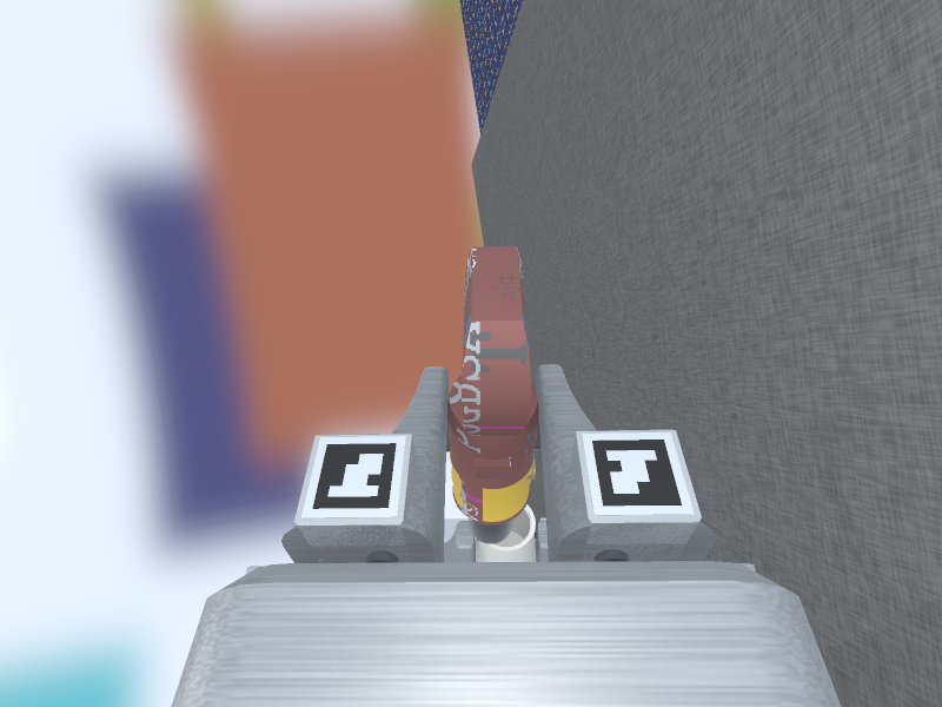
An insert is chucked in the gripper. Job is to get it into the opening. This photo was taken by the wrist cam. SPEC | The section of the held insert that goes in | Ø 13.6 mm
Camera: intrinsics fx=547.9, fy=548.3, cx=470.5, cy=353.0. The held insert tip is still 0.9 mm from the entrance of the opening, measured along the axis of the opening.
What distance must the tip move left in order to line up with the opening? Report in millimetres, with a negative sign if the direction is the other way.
-5

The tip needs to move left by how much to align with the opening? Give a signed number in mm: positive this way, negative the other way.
-5

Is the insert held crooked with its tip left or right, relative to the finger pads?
Left

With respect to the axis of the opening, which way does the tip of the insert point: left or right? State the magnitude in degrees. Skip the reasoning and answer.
2° left

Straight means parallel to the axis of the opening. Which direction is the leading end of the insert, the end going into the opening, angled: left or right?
left

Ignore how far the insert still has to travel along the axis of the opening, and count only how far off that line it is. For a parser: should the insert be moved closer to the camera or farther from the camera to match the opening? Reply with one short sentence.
It should be moved farther from the camera.
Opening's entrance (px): (505,522)
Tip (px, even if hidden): (490,523)
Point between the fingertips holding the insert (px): (492,376)
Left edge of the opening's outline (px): (481,522)
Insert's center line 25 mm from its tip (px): (491,482)
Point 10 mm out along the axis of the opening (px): (506,506)
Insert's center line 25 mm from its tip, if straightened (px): (488,482)
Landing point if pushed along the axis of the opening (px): (490,525)
